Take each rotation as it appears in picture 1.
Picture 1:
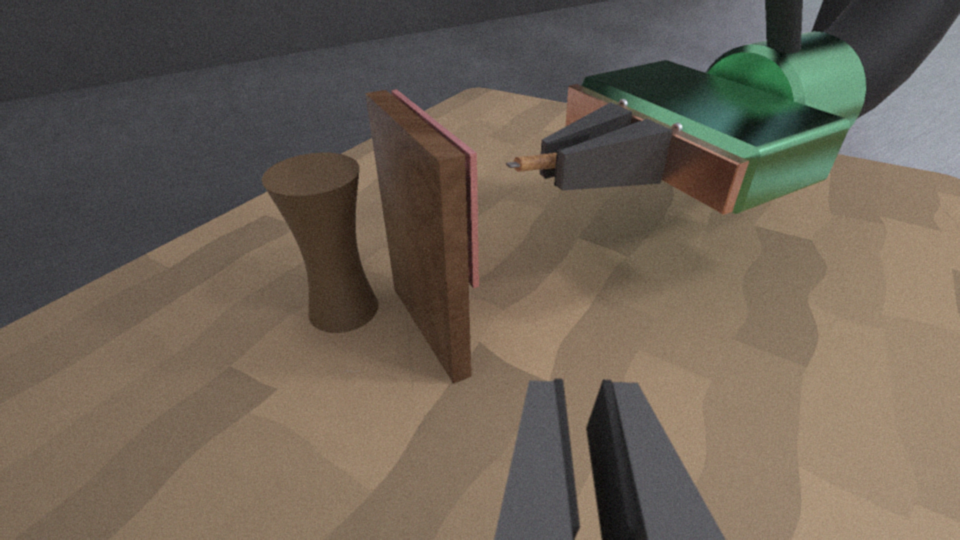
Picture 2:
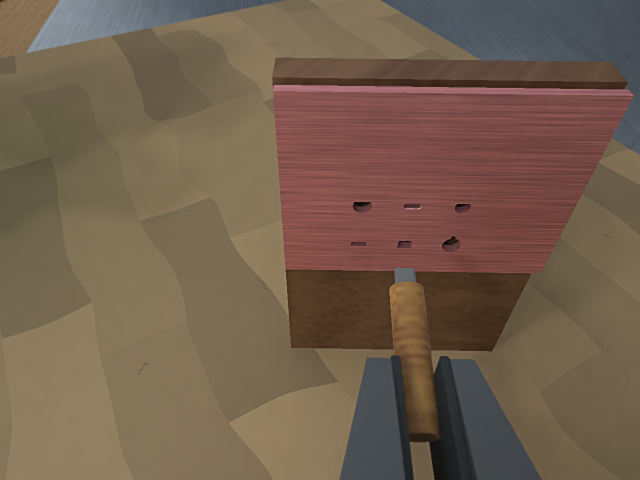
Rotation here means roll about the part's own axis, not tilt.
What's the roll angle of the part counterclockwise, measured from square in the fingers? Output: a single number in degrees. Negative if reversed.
0.0
